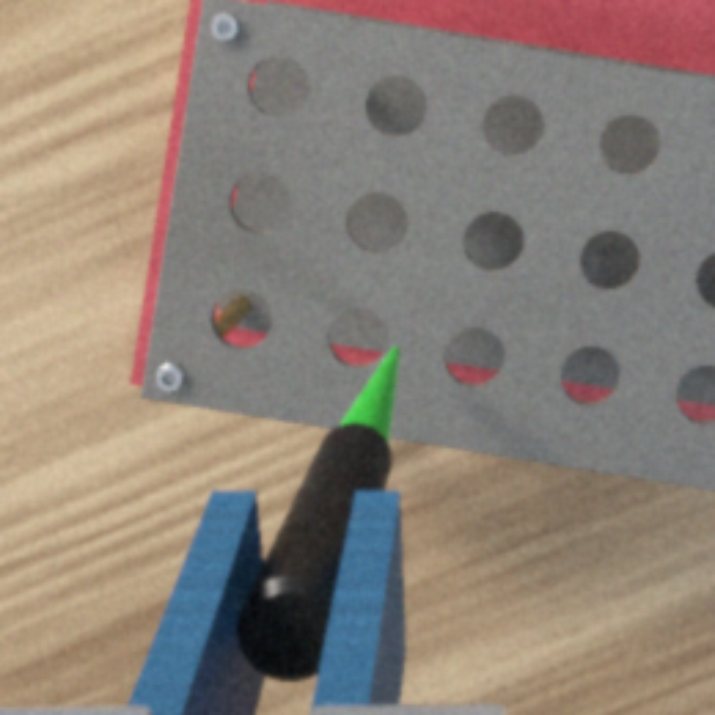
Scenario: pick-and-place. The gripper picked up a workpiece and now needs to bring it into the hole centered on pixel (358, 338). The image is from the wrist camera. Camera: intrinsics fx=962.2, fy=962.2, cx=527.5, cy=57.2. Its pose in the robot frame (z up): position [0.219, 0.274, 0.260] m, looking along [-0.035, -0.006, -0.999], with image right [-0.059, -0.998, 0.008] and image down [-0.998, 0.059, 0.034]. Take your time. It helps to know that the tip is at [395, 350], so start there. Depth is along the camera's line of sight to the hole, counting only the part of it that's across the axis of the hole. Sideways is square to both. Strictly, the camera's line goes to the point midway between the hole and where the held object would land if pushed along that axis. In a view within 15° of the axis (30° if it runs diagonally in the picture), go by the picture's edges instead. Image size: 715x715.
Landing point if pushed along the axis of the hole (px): [401, 335]
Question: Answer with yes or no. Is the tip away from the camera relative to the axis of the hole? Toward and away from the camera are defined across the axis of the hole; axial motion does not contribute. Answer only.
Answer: No
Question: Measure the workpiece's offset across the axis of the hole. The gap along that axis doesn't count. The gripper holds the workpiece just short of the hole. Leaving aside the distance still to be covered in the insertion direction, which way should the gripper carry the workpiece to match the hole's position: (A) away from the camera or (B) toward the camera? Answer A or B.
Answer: A
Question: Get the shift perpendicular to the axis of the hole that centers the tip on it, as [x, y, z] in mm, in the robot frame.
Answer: [0.0, 8.3, 0.0]
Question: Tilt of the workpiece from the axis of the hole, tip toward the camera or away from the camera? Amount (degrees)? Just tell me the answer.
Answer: 2 degrees away
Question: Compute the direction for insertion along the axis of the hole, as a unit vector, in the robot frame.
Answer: [0.00, 0.00, -1.00]
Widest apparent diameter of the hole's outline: 61 px
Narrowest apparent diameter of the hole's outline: 60 px
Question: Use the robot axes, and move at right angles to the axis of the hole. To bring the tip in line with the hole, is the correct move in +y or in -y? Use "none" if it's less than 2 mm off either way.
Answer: +y
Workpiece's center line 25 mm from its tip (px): [377, 400]
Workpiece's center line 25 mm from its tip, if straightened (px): [375, 404]
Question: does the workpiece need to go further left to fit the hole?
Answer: yes
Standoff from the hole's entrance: 8.5 mm
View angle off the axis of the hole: 20 degrees
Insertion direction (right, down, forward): [-0.01, -0.03, 1.00]
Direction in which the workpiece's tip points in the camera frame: [-0.02, -0.01, 1.00]
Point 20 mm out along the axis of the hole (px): [338, 376]
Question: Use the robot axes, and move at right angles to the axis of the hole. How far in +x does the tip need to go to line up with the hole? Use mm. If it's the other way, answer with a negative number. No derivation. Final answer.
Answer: 0.0
